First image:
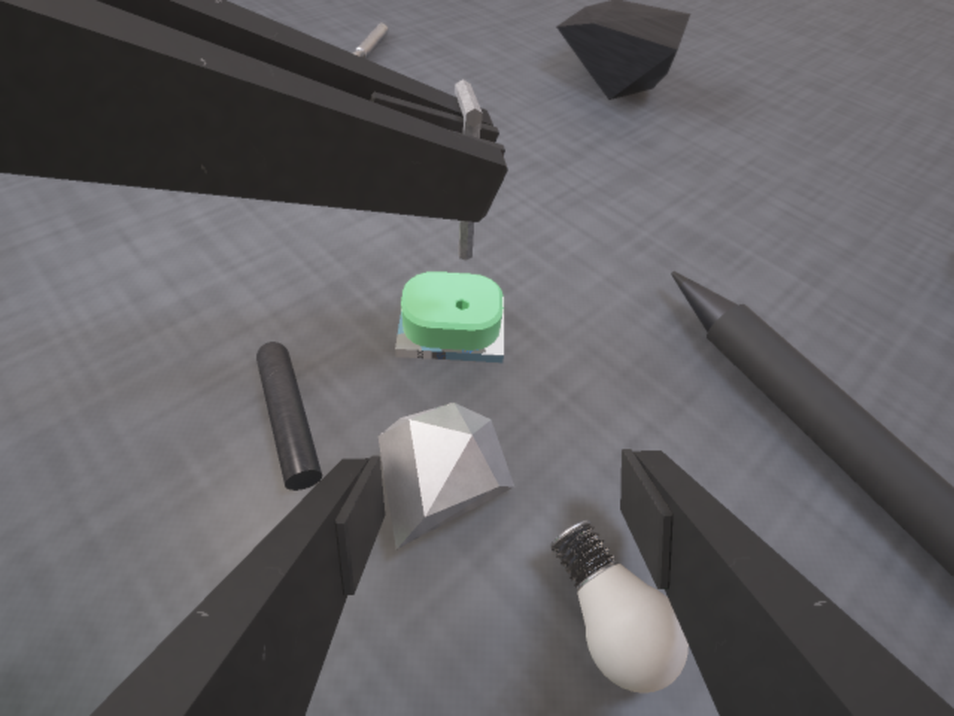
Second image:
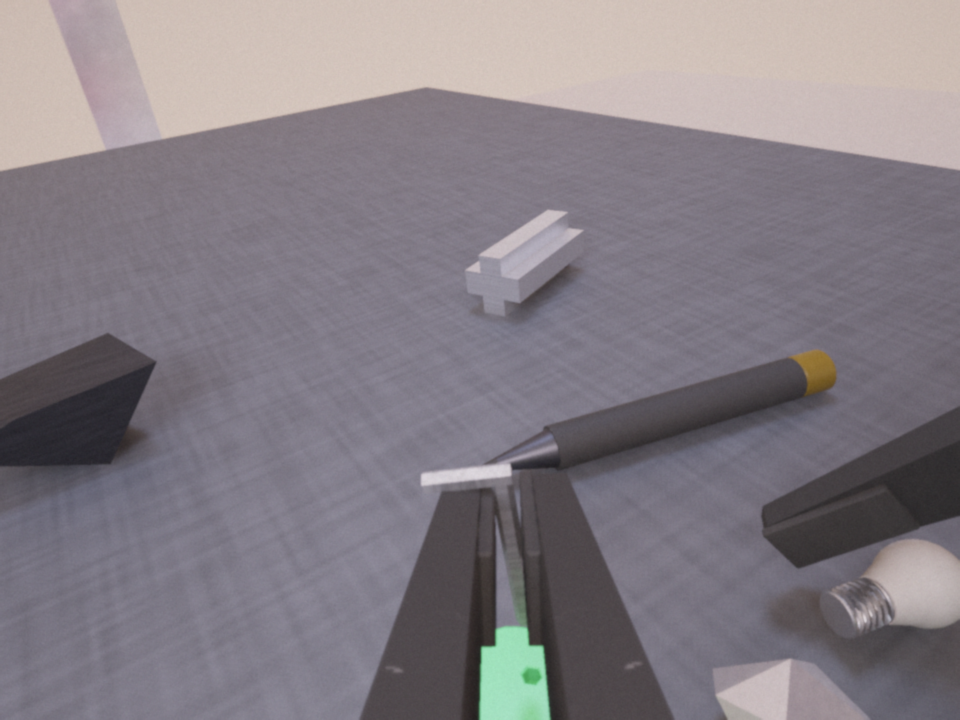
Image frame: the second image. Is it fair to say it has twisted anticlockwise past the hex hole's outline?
Yes

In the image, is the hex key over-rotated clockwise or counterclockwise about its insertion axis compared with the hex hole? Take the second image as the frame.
counterclockwise

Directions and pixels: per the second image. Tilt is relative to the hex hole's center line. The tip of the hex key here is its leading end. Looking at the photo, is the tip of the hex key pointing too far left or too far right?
It's pointing too far right.
